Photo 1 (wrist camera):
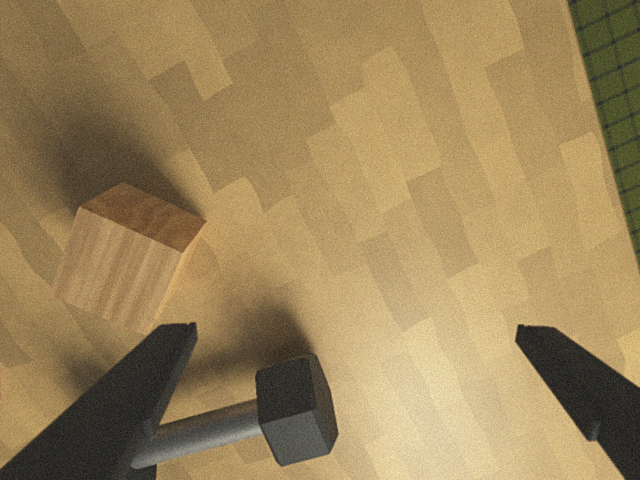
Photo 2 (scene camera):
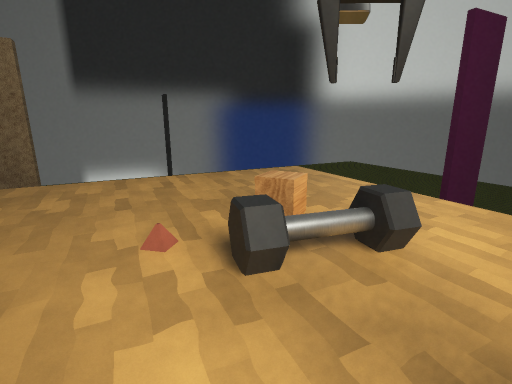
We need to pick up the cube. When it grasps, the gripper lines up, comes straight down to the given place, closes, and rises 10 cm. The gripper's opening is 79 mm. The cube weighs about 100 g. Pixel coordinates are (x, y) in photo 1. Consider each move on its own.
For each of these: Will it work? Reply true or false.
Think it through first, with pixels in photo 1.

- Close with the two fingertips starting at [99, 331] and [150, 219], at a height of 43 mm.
Way in: clear.
The fingers overlap it by 12 mm from their tips.
Width at the pads: 55 mm
Once gripped, the pads press on it head-on.
Weight: about 100 g
Center of mass: [134, 254], 3 mm horizontally from the middle of where it's gripped
The pads can hold that.
Answer: true

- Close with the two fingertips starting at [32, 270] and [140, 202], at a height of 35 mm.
Way in: clear.
The fingers overlap it by 20 mm from their tips.
They meet a corner or a slope.
That's too steep for friction to hold.
Answer: false

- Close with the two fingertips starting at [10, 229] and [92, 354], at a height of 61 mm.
Way in: clear.
Between the pads: nothing. They close 5 mm short of it.
Answer: false

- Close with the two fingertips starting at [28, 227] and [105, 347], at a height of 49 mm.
Way in: clear.
The fingers overlap it by 7 mm from their tips.
They meet a corner or a slope.
That's too steep for friction to hold.
Answer: false

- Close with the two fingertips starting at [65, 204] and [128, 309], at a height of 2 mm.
Way in: clear.
The fingers overlap it by 53 mm from their tips.
They only catch its edge, so the first finger pushes it aside.
Answer: false

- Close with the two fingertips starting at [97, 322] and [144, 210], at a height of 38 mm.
Way in: clear.
The fingers overlap it by 18 mm from their tips.
Width at the pads: 55 mm
Once gripped, the pads press on it head-on.
Weight: about 100 g
Center of mass: [134, 254], 2 mm horizontally from the middle of where it's gripped
The pads can hold that.
Answer: true

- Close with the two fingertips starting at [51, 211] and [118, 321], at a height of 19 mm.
Way in: clear.
The fingers overlap it by 37 mm from their tips.
They only catch its edge, so the first finger pushes it aside.
Answer: false

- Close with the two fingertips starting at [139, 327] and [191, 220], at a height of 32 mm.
Way in: clear.
The fingers overlap it by 24 mm from their tips.
Width at the pads: 55 mm
Once gripped, the pads press on it head-on.
Weight: about 100 g
Center of mass: [134, 254], 21 mm horizontally from the middle of where it's gripped
The pads can hold that.
Answer: true
